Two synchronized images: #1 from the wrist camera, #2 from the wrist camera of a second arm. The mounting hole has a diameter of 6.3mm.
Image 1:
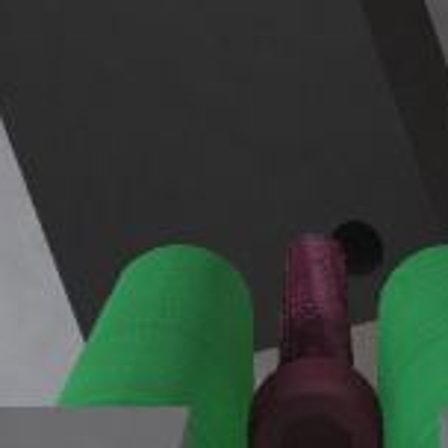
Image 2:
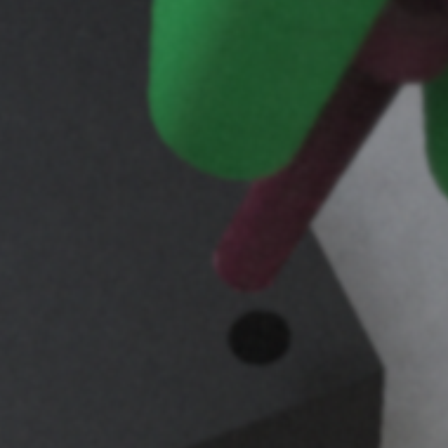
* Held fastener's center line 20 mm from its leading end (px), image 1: [315, 337]
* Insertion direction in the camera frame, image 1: [0.35, -0.18, 0.92]
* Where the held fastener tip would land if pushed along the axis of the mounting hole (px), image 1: [350, 235]
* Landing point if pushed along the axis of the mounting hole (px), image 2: [252, 325]
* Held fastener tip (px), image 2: [244, 265]
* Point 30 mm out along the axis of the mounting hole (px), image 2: [235, 141]

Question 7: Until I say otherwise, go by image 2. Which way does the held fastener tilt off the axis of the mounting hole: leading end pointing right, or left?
Left

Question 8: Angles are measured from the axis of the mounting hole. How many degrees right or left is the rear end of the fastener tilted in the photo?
20.1° right.
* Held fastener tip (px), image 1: [315, 259]
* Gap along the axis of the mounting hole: 11 mm

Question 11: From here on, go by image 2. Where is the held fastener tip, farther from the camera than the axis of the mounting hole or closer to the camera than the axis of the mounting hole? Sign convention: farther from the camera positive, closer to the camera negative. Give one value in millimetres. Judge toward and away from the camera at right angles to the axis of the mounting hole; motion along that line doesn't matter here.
+1

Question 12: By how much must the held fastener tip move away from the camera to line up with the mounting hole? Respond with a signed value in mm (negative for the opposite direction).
-1
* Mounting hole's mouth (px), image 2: [259, 337]

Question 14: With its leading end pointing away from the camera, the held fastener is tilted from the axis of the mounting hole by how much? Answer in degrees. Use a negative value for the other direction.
+6.4

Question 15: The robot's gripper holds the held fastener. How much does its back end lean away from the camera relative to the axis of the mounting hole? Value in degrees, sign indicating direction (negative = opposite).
-6.4
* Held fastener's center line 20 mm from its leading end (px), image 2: [318, 144]
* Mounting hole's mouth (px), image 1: [356, 249]

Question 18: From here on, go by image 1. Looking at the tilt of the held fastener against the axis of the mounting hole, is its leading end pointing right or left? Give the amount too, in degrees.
20.6° left

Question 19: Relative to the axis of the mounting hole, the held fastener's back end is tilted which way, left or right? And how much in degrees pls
20.6° right
